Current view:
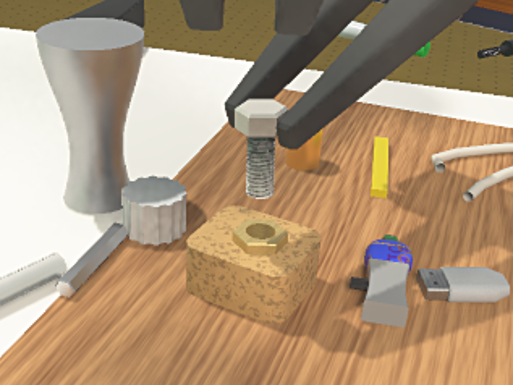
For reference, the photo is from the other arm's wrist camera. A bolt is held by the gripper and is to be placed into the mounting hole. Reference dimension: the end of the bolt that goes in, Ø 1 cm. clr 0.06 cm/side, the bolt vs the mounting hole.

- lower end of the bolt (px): [259, 193]
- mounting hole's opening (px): [260, 231]
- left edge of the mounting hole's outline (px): [245, 230]
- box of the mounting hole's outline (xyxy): [245, 223, 275, 239]
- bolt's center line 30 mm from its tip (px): [261, 113]
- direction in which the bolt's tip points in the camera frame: [0.00, 0.87, 0.49]
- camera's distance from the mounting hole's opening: 28.4 cm
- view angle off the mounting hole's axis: 58.5 degrees
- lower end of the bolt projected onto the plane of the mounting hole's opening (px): [256, 237]
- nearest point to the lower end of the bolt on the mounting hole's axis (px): [263, 187]

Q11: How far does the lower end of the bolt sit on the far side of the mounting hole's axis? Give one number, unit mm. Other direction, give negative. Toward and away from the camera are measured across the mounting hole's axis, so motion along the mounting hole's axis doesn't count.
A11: -4.4

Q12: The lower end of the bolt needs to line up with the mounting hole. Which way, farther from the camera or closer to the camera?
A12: farther

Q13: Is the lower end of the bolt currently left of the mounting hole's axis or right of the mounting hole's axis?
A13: left

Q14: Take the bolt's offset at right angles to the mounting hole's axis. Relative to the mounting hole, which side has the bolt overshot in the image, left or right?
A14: Left
